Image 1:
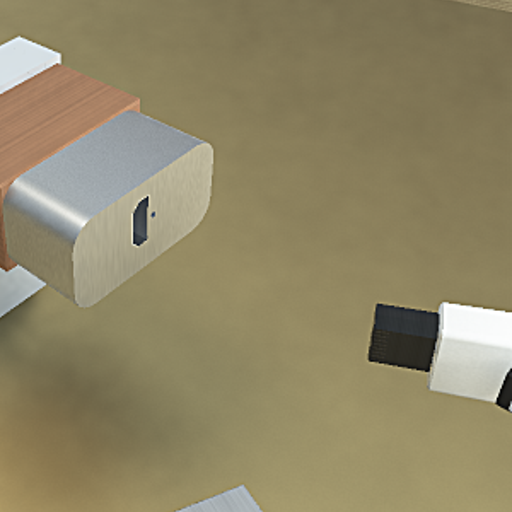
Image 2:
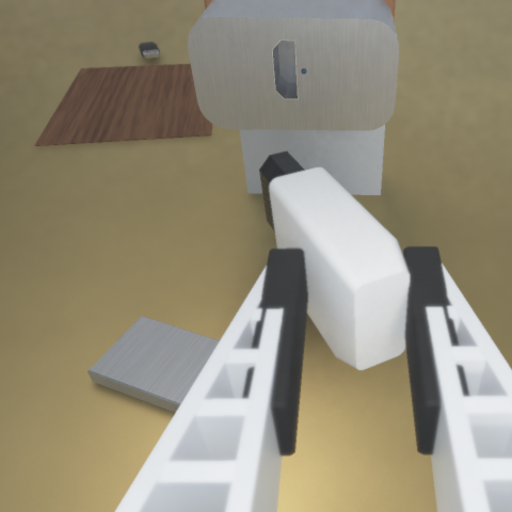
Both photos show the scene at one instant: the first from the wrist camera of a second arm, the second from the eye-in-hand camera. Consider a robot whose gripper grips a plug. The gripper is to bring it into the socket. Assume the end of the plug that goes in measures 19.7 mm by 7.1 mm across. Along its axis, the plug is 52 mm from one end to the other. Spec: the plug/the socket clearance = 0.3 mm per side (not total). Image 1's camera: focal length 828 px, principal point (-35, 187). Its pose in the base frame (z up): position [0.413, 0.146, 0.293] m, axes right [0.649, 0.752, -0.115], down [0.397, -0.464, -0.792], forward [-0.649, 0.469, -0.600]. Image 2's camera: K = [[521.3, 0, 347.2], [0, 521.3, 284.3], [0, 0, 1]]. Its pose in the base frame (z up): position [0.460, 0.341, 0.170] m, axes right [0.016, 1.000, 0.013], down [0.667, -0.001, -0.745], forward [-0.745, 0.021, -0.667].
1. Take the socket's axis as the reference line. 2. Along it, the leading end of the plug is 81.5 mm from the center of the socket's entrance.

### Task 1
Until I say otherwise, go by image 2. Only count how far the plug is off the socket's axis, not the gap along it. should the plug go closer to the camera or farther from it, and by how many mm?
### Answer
farther from the camera, 1.8 mm
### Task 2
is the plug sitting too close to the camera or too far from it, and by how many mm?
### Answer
too close to the camera, 1.8 mm
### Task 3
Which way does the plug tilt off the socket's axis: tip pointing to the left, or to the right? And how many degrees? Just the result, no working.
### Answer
24° left
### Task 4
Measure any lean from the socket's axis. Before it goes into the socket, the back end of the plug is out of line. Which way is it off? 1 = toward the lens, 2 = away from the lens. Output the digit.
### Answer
1
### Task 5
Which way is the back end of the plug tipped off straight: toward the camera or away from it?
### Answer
The back end is tipped toward the camera.
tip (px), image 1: (371, 335)
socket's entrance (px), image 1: (140, 223)
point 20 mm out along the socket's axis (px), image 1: (186, 249)
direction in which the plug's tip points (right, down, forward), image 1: [-0.90, -0.12, 0.42]
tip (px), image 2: (276, 192)
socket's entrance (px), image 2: (285, 70)
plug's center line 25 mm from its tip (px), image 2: (319, 244)
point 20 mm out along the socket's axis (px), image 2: (279, 92)
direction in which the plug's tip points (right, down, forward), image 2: [-0.44, -0.56, 0.70]
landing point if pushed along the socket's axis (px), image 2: (300, 69)
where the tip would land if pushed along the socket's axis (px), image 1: (150, 215)
